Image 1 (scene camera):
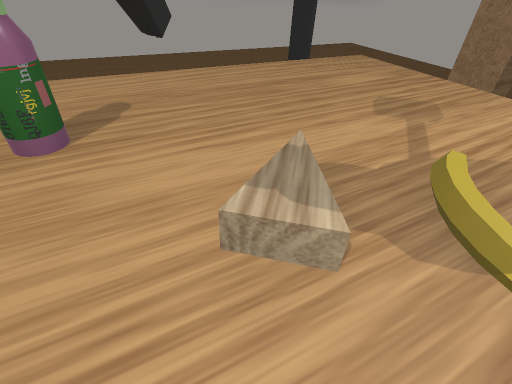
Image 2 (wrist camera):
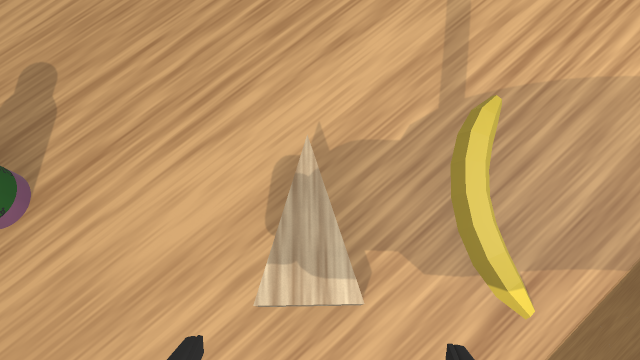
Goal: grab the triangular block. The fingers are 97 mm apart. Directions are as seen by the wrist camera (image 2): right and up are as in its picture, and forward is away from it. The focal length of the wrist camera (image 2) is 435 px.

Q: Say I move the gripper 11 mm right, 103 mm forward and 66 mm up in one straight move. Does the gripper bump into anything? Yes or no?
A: No

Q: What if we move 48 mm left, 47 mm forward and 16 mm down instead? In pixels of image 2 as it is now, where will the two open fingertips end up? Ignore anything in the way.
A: (133, 340) and (323, 346)

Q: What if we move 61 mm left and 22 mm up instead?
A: (52, 290) and (293, 297)

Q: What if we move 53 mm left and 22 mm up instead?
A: (73, 288) and (313, 295)

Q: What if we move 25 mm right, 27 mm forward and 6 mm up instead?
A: (272, 309) and (482, 315)

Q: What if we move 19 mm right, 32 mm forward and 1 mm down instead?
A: (261, 320) and (467, 327)

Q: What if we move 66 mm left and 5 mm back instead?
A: (32, 348) and (279, 356)
